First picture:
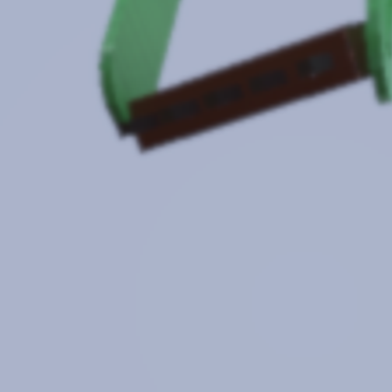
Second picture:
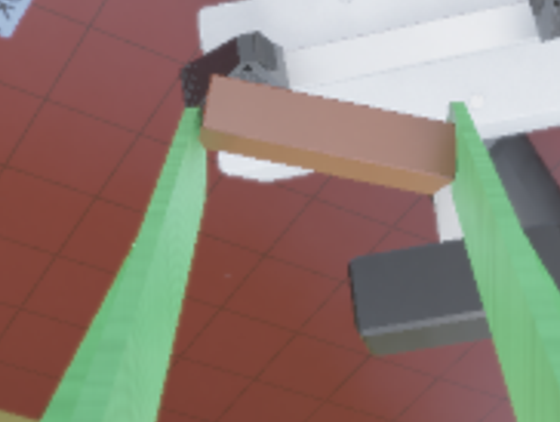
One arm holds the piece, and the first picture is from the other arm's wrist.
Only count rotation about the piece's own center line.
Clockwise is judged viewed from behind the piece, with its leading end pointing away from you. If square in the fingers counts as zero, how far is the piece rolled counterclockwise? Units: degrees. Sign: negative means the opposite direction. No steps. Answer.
-11

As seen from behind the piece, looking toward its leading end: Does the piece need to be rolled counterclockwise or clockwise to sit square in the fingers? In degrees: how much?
Counterclockwise, 11°

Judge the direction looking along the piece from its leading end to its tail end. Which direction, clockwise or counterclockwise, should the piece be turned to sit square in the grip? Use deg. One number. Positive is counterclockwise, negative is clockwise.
-11

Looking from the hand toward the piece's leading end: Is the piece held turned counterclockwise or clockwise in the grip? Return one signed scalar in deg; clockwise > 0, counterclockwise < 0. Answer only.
11
